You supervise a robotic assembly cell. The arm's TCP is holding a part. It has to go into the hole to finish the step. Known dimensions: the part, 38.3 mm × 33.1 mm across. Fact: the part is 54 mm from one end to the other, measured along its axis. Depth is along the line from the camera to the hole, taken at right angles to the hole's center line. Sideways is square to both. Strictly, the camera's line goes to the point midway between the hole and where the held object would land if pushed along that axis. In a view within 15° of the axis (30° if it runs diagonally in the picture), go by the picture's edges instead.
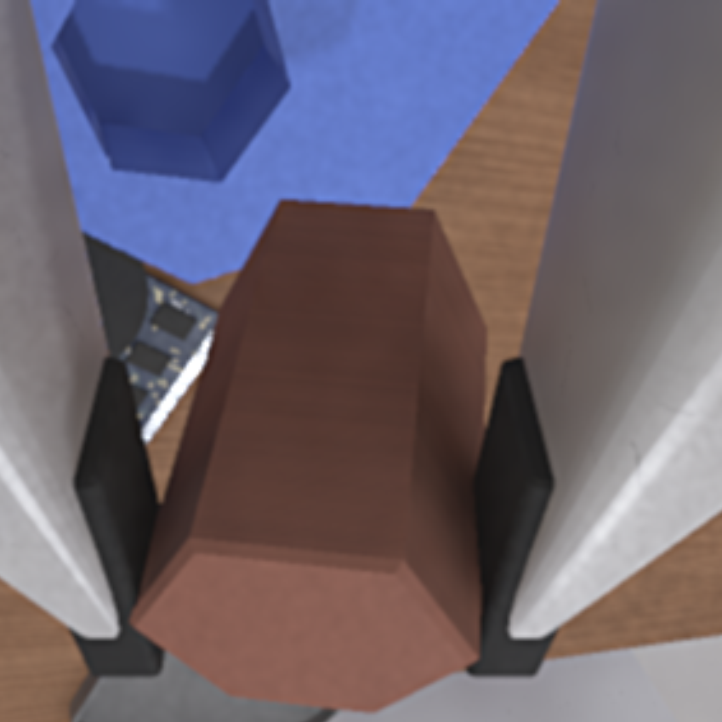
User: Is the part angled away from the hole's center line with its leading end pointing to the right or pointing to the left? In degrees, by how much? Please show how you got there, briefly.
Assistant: Leading end at [352, 312]
50 mm back along its center line: [304, 610]
If it were straight, that would be at [498, 582]
The difference has a component of 184.2 px to the left
At about 9.23 px/mm, that's 184.2 / 9.23 = 20.0 mm
Its back end leans asin(20.0 / 50) = 24° that way, so its leading end points to the right
So: Right, 24°
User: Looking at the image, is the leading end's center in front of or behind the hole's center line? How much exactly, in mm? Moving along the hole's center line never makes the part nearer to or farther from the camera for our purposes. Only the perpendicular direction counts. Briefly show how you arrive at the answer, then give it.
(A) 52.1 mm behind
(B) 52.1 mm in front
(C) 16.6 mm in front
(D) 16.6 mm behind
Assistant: Leading end at [352, 312], hole at [178, 67]
Gap along the axis ≈ 54.6 mm
Pushed straight in, it lands at [258, 138]
Its miss has a component of 104.0 px away from the viewer
Scale that way ≈ 6.25 px/mm
Offset = 104.0 / 6.25 = 16.6 mm
So: D
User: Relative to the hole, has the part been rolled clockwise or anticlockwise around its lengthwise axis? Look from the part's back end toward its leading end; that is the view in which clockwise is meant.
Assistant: Anticlockwise
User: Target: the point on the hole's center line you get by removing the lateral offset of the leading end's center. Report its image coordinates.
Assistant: [259, 243]
